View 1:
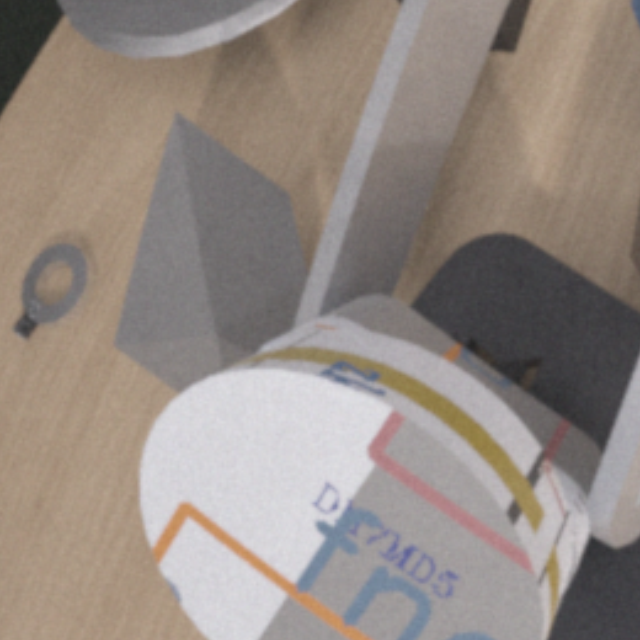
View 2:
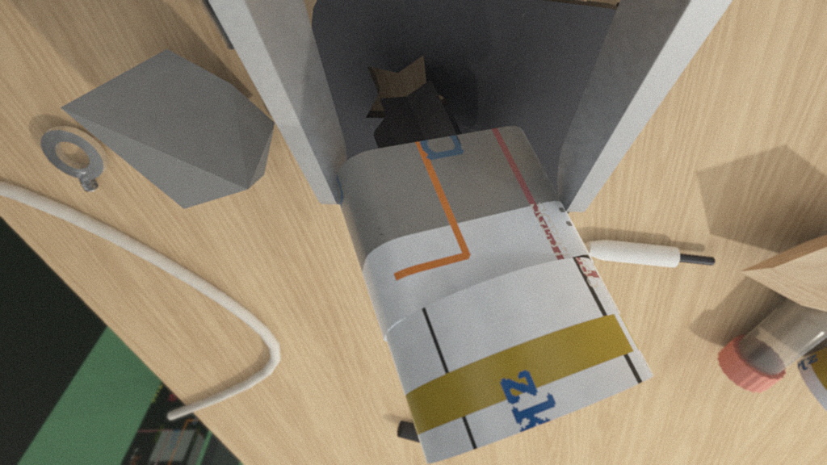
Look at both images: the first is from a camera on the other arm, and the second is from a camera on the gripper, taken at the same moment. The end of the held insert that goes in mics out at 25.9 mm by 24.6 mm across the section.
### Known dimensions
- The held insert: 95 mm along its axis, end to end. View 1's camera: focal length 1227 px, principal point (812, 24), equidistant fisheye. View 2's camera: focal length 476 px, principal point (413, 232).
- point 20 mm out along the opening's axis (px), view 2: (399, 129)
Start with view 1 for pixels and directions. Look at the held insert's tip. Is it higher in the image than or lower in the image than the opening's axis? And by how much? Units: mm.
lower, 1.9 mm
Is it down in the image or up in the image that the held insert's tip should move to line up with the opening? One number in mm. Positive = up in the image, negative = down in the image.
1.9
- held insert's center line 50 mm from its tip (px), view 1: (417, 467)
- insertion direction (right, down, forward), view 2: [0.06, -0.67, 0.74]
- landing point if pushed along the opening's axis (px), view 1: (490, 407)
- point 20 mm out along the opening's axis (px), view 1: (450, 366)
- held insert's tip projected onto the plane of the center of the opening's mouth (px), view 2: (410, 100)
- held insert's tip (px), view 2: (408, 110)
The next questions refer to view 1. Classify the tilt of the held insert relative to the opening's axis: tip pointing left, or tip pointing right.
left
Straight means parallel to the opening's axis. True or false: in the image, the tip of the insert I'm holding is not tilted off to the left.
False
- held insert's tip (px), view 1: (479, 397)
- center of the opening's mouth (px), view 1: (486, 399)
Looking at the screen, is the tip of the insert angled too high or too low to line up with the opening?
Too high
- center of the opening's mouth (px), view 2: (404, 97)
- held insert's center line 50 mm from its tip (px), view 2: (469, 252)
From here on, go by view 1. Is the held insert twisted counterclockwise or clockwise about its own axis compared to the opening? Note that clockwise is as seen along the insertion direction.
clockwise
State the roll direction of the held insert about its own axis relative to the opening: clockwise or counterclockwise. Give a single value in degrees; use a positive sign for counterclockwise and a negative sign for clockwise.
-3
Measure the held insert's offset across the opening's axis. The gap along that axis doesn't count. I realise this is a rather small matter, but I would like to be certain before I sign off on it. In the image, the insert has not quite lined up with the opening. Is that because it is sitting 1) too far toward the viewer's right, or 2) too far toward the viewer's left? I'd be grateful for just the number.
1
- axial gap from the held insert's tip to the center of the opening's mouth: 6.7 mm
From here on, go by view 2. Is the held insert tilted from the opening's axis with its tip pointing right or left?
left
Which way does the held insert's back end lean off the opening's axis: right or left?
right
